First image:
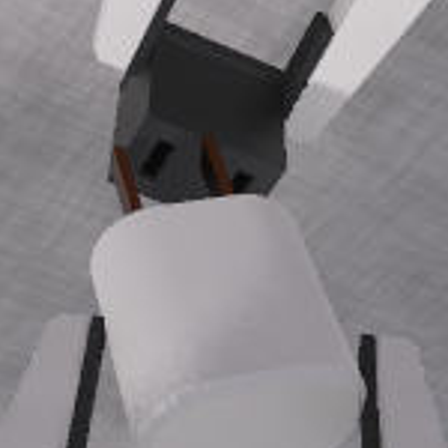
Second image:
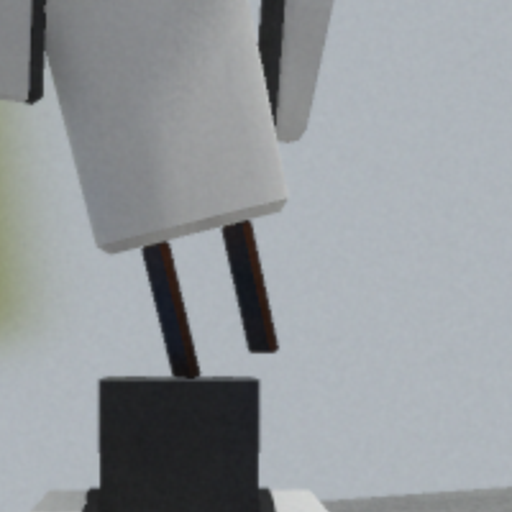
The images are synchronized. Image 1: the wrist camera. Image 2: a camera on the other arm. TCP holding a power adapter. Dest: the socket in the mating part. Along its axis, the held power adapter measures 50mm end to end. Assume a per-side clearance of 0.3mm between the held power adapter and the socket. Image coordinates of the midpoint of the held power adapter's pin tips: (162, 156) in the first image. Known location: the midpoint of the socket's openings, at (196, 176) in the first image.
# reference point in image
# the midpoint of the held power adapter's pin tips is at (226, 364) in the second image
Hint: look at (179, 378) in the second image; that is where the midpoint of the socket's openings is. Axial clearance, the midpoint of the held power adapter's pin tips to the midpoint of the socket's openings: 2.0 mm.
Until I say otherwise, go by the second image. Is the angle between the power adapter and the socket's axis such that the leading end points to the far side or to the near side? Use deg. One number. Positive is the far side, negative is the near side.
+7
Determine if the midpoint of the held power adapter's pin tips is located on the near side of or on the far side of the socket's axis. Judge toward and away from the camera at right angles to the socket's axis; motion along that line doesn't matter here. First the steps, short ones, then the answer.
The second image: leading end at (226, 364), socket at (179, 378)
The first image: leading end at (162, 156), socket at (196, 176)
Let g be the gap along the axis, d the offset away from the second image's camera, and s the offset to the right in the second image
s ≈ 6.7 mm
In the second image it looks 1.9 mm out along the axis: 1.0 g + 0.03 d = 1.9
In the first image it looks -2.6 mm out along the axis: 0.66 g + 0.68 d - 0.32 s = -2.6
Solving: g = 2.0 mm, d = -2.6 mm
Answer: near side
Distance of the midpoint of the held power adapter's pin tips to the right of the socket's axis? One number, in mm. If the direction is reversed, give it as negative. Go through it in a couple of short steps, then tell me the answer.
Leading end at (226, 364), socket at (179, 378)
Gap along the axis ≈ 2.0 mm
Pushed straight in, it lands at (226, 378)
Its miss has a component of 46.9 px right
Scale that way ≈ 6.97 px/mm
Offset = 46.9 / 6.97 = 6.7 mm
Answer: +6.7
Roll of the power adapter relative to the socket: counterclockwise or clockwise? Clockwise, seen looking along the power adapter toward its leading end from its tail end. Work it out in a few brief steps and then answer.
Across its leading end, its midline runs from (182, 378) to (268, 351)
Matched to the socket, that would run from (177, 376) to (275, 352)
So it's rolled about 24° counterclockwise
Answer: counterclockwise
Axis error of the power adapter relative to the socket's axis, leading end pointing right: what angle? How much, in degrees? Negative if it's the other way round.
+14
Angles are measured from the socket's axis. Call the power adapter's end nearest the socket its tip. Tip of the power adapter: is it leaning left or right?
Right.
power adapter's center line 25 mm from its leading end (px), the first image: (203, 278)
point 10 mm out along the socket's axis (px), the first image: (193, 223)
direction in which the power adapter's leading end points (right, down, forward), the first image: [-0.25, -0.64, 0.73]
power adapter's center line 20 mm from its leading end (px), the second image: (193, 222)
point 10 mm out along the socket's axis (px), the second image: (179, 308)
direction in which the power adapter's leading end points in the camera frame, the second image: [0.24, 0.94, 0.26]
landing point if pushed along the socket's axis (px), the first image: (162, 147)
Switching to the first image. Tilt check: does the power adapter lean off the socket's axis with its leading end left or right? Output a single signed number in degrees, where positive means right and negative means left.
-15
